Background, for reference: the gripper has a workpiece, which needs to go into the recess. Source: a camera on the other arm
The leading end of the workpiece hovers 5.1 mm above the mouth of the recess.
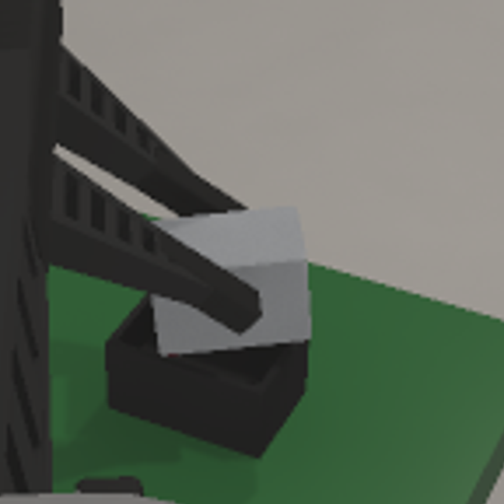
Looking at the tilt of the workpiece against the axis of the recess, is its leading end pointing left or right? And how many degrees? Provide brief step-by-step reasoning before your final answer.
Leading end at (232, 321)
20 mm back along its center line: (225, 244)
If it were straight, that would be at (234, 245)
The difference has a component of 9.2 px left
At about 4.87 px/mm, that's 9.2 / 4.87 = 1.9 mm
Its back end leans asin(1.9 / 20) = 5° that way, so its leading end points right
=> Right, 5°
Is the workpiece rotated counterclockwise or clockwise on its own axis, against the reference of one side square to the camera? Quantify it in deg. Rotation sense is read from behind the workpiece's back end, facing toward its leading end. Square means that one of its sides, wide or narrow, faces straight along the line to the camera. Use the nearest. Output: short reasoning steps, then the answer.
Across its leading end, its midline runs from (160, 329) to (305, 313)
Square to the camera, that would run from (160, 328) to (305, 313)
So it's rolled about 1° counterclockwise
=> Counterclockwise, 1°
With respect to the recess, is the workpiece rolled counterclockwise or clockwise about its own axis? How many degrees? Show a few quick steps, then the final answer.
Across its leading end, its midline runs from (160, 329) to (305, 313)
Matched to the recess, that would run from (168, 306) to (299, 336)
So it's rolled about 30° counterclockwise
=> Counterclockwise, 30°
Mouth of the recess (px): (207, 334)
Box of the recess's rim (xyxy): [115, 285, 299, 386]
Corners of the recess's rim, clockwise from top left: (161, 285), (299, 328), (257, 386), (115, 340)
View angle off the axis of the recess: 50°
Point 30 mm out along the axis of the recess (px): (208, 221)
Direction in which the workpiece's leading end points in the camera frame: [0.07, 0.76, 0.64]
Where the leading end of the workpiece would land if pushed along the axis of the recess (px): (232, 339)
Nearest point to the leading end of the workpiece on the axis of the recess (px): (208, 316)
